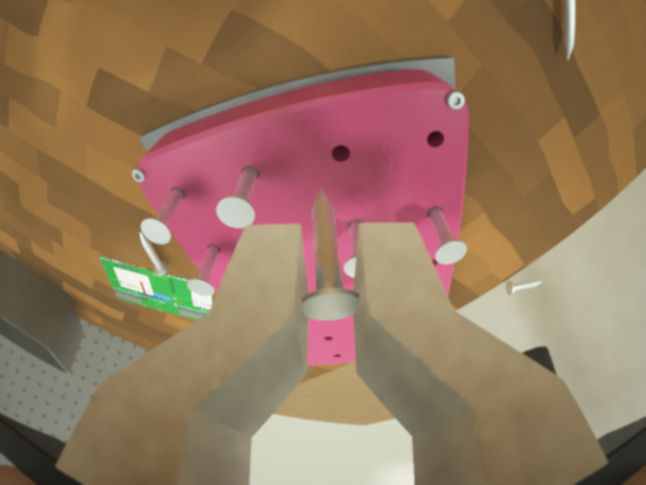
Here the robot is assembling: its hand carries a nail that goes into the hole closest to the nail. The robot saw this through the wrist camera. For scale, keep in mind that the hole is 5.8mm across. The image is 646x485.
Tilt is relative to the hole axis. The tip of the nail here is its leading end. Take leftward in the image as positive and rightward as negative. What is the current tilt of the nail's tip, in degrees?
4°

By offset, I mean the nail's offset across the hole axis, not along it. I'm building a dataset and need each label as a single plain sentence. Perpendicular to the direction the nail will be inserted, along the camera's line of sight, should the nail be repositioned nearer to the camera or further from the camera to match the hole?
It should be repositioned further from the camera.

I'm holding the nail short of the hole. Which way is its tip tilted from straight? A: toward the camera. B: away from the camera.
A

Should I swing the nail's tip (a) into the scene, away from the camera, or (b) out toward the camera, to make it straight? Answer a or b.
a

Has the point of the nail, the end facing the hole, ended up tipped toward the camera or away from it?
Toward the camera

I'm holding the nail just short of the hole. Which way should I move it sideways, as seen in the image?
Right.

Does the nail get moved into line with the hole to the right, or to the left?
right

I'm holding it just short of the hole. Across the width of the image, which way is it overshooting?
To the left.
